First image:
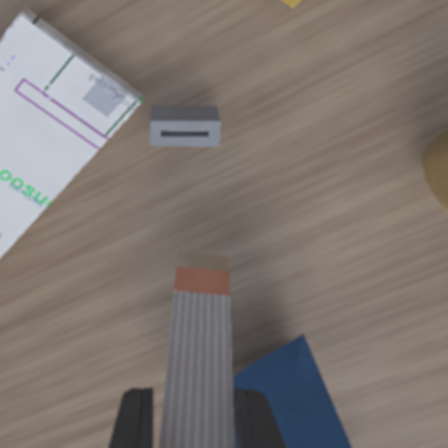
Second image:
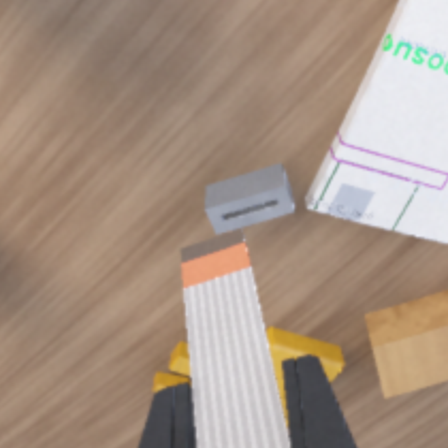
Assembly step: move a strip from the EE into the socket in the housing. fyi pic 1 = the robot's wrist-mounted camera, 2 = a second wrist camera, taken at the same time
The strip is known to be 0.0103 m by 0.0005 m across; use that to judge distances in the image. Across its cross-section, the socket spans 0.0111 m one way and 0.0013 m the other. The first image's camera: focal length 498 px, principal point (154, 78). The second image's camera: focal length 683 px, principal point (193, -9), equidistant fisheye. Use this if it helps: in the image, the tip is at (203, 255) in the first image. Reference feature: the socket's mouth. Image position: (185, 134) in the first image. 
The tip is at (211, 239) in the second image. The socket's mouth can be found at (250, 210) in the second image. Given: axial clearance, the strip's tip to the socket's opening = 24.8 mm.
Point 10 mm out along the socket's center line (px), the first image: (187, 156)
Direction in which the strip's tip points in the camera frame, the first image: [0.11, -0.40, 0.91]
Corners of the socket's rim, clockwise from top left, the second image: (222, 216), (276, 200), (278, 205), (224, 220)
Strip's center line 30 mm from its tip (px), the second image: (232, 377)
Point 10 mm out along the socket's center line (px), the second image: (252, 241)
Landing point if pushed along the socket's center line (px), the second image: (212, 158)
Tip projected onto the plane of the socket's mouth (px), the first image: (195, 184)
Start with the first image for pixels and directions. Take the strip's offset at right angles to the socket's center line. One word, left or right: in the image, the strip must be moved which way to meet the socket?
left
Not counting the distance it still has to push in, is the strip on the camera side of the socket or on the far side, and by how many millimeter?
On the far side, 14 mm.
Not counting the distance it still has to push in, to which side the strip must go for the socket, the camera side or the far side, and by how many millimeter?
To the camera side, 14 mm.
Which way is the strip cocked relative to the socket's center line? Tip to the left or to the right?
Right
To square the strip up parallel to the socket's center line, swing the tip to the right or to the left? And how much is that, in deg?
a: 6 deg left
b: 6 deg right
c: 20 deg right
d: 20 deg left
a
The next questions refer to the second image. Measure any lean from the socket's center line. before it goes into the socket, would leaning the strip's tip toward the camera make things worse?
no
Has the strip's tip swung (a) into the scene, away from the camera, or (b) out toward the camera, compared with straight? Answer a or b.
a
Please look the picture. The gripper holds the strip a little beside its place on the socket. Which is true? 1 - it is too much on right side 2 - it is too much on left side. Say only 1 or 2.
2
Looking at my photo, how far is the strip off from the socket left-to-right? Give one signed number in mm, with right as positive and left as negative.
-7 mm
